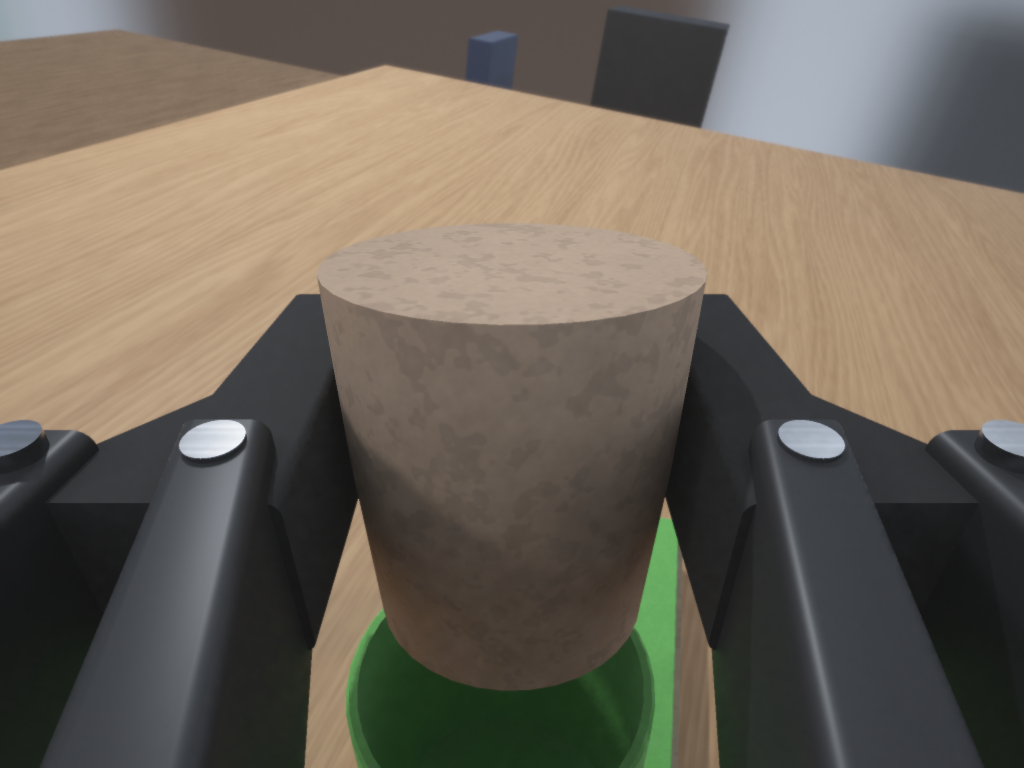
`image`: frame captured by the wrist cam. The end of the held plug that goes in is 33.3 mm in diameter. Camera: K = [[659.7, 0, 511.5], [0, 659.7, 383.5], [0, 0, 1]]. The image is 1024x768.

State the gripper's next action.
Tilt the held plug's rear end 8° toward the camera, pivoting on its leading end. Shift the held plug 1.4 mm left and 5.2 mm toward the camera. Then guide it straight in.
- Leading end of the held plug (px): (511, 584)
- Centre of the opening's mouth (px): (500, 670)
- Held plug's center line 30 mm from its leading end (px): (512, 348)
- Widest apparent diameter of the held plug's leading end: 256 px
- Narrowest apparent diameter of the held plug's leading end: 180 px
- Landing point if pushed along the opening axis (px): (511, 632)
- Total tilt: 8°
